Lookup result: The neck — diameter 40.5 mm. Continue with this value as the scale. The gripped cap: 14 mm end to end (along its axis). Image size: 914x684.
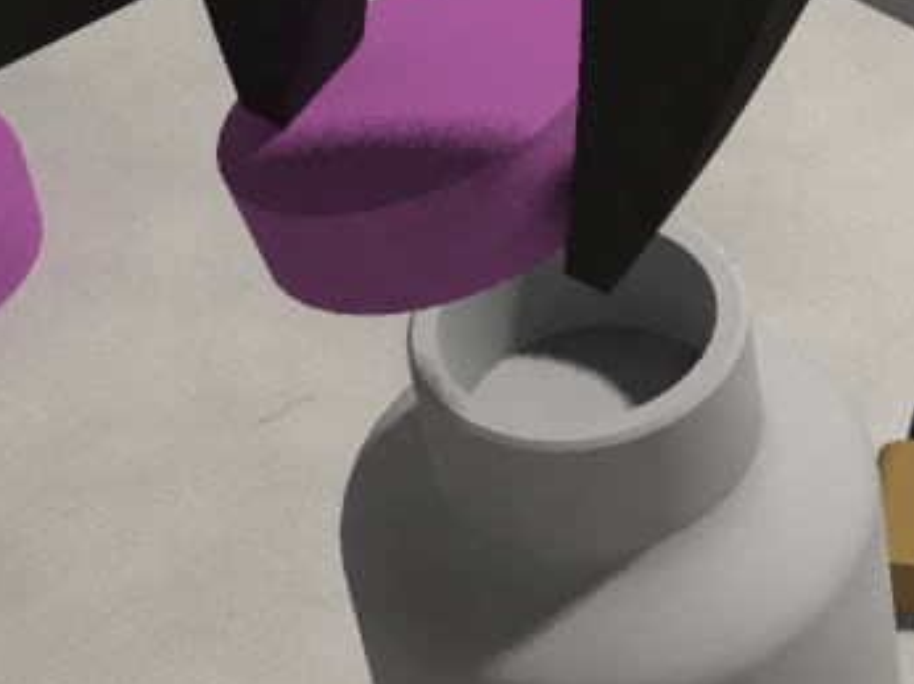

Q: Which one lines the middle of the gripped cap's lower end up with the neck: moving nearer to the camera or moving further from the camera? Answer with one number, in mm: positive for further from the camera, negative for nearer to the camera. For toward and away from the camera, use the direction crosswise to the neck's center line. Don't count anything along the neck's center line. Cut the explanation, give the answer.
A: 11.3

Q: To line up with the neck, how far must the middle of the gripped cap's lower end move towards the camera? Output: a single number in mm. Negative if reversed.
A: -11.3

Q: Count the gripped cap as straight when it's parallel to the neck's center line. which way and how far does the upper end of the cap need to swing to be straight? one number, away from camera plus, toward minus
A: -11°

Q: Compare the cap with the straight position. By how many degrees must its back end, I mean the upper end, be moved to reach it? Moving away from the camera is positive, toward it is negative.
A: -11°

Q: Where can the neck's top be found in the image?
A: (576, 319)

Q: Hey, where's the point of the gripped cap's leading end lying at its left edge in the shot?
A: (265, 257)

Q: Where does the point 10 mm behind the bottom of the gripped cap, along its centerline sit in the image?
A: (420, 116)

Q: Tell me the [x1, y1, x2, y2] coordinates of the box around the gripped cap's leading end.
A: [265, 69, 640, 317]

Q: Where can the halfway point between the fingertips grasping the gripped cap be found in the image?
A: (461, 158)

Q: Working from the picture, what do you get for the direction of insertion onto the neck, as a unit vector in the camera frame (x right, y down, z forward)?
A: [0.04, 0.68, 0.73]

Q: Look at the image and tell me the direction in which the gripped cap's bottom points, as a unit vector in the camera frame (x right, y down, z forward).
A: [0.27, 0.76, 0.60]

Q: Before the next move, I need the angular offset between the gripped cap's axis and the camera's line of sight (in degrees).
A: 59 deg

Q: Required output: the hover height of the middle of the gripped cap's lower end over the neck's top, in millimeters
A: 34.6 mm

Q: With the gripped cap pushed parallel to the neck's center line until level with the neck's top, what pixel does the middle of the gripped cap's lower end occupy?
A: (497, 404)
